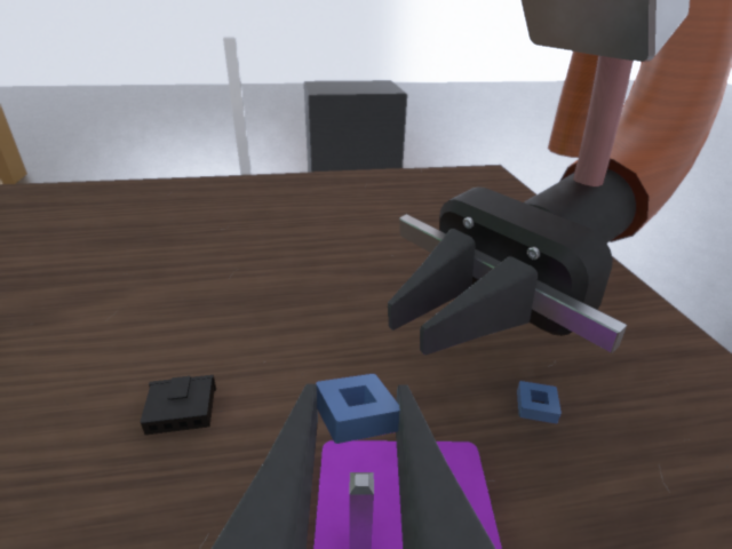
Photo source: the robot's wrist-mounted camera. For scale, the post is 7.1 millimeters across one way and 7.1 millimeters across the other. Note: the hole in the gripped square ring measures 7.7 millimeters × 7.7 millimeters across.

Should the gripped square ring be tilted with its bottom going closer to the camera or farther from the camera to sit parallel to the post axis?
farther
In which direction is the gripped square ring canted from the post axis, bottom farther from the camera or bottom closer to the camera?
closer
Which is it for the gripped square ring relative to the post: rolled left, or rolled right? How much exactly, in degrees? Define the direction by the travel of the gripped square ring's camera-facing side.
right, 22°
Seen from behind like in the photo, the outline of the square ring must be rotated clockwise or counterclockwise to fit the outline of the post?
clockwise
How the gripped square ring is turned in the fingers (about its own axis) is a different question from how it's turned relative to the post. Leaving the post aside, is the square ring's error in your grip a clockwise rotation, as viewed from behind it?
No
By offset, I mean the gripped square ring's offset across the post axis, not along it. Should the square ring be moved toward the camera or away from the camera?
away from the camera
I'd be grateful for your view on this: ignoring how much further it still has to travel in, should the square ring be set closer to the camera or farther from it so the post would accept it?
farther
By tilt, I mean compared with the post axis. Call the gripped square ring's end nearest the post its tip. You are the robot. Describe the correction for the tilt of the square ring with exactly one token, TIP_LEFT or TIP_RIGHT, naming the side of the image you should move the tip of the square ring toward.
TIP_RIGHT
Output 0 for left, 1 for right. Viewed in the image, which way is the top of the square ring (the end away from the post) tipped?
1
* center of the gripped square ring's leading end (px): (355, 417)
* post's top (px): (361, 479)
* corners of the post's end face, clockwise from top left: (355, 474), (368, 474), (368, 485), (355, 485)
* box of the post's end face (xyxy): [355, 474, 368, 485]
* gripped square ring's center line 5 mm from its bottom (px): (357, 400)
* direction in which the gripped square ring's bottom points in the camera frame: [-0.09, 0.94, 0.33]
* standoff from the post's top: 29.5 mm
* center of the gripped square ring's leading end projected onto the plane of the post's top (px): (354, 486)
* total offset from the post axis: 3.0 mm
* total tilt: 14°
